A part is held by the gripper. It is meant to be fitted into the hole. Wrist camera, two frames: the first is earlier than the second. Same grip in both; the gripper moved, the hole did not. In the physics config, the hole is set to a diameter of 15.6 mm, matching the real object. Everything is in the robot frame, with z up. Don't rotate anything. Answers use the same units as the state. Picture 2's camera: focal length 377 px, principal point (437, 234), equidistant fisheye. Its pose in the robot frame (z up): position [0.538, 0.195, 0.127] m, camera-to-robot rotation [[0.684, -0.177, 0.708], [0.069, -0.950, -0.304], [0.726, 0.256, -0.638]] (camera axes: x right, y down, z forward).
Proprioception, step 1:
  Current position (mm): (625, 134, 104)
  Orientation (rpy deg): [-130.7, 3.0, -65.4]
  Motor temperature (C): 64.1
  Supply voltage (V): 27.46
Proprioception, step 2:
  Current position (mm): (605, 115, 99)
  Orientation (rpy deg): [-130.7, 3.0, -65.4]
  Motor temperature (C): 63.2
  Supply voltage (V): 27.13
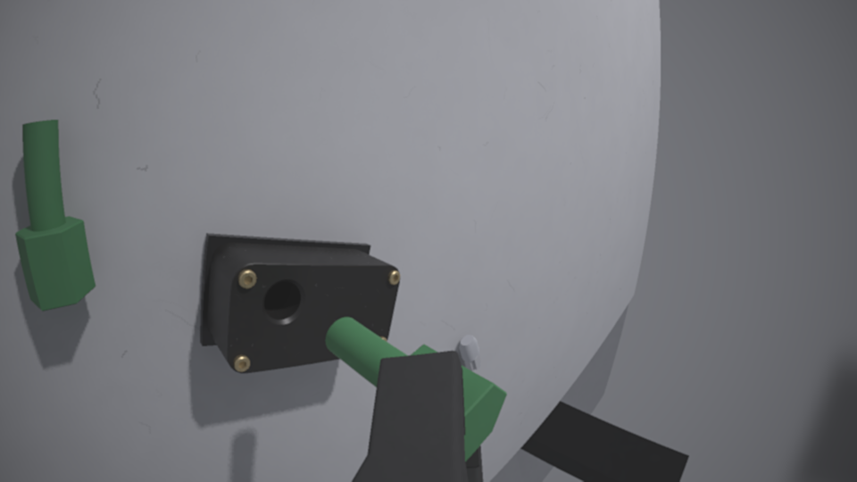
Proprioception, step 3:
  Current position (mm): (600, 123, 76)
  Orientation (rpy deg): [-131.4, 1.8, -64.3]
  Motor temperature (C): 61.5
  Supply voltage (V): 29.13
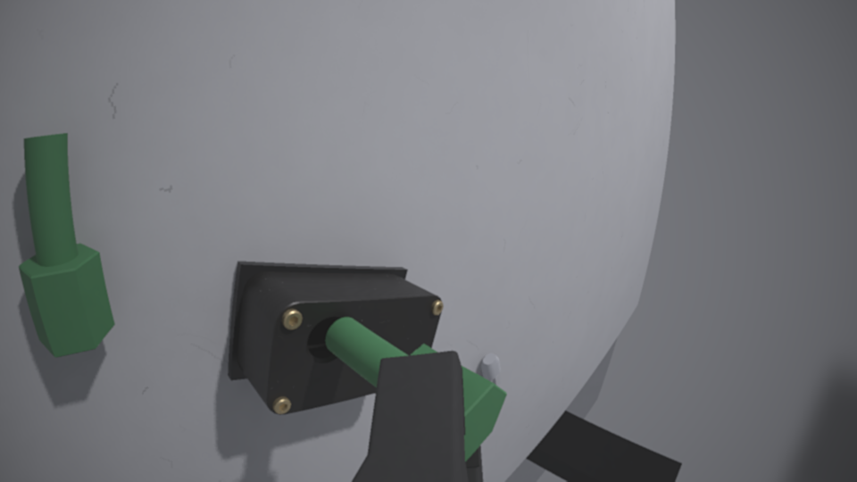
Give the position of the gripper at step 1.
(625, 134, 104)
